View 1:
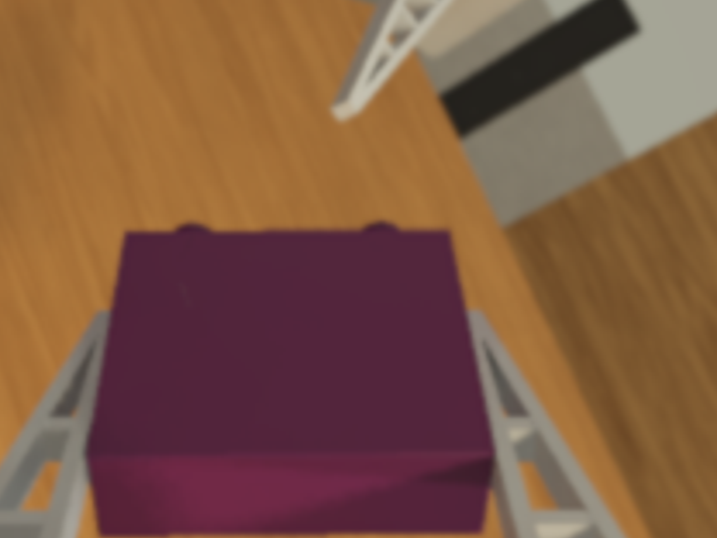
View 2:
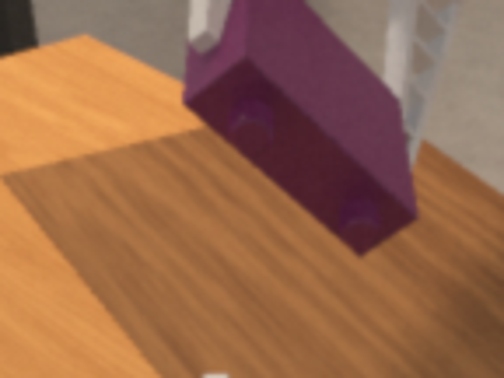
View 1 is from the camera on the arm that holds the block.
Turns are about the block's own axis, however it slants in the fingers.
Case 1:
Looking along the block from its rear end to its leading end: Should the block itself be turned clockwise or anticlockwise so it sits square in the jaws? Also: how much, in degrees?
0°
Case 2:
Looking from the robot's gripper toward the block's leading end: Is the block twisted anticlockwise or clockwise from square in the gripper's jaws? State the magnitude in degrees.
0°
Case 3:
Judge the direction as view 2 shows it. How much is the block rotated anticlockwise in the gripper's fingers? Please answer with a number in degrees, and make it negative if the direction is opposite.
0
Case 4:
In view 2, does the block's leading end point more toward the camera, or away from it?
toward
